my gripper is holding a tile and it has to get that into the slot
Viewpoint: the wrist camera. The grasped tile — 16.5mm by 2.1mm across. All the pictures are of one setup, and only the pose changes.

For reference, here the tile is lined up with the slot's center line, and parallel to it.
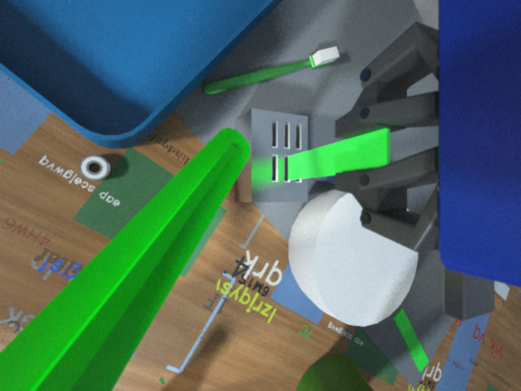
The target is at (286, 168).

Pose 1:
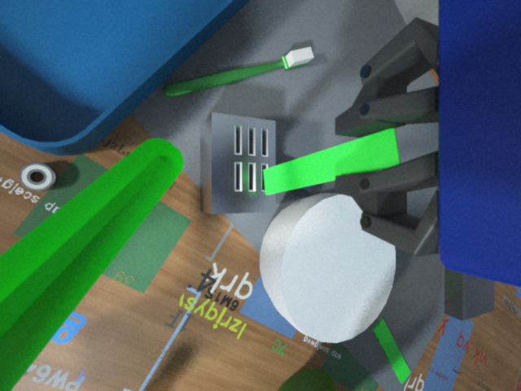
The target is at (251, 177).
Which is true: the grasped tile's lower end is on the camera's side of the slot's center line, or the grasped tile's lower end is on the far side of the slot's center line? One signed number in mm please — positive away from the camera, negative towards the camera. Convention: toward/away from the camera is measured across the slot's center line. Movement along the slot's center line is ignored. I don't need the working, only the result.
6.3
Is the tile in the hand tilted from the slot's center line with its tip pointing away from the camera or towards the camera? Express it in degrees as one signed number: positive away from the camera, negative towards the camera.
-20.5
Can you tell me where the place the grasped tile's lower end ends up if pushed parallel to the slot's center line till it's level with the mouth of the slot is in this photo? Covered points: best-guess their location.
(261, 182)
